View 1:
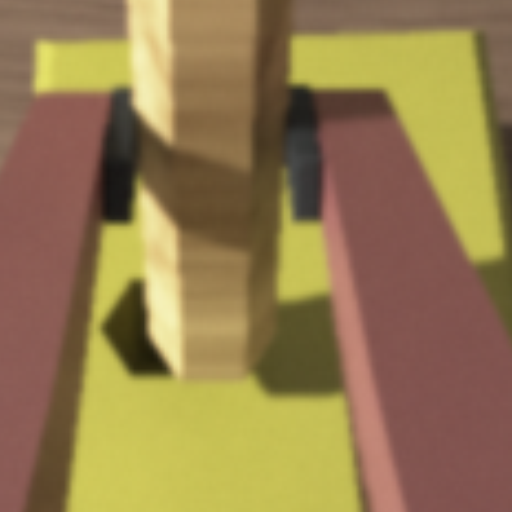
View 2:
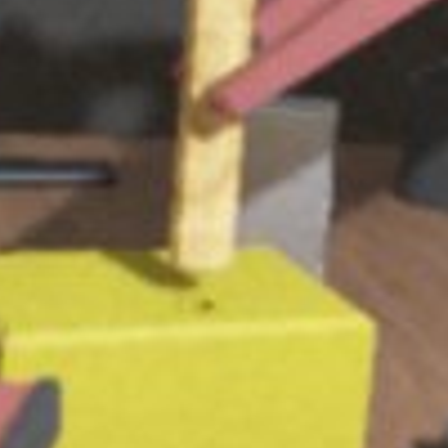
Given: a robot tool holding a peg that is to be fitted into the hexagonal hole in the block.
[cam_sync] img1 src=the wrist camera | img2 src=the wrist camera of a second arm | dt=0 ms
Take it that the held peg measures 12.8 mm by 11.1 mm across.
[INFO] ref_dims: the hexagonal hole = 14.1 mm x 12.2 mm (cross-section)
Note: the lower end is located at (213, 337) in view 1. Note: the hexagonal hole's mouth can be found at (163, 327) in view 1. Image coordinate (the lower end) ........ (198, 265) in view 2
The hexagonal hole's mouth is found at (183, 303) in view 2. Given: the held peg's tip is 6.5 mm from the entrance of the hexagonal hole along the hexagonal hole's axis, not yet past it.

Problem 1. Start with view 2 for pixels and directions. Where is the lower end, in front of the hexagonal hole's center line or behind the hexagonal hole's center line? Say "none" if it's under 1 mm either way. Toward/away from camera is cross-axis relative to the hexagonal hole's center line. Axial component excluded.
behind
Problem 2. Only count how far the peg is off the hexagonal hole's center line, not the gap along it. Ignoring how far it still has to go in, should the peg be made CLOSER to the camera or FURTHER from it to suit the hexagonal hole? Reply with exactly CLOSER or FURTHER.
CLOSER
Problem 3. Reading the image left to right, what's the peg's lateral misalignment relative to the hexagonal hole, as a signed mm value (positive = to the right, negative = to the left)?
+2.6 mm
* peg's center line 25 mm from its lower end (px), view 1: (212, 211)
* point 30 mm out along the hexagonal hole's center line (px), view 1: (155, 177)
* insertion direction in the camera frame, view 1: [0.02, 0.66, 0.75]
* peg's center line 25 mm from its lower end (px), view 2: (208, 148)
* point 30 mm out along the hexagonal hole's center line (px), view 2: (194, 161)
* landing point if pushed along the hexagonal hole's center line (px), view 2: (196, 294)
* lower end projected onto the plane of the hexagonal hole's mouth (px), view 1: (213, 365)
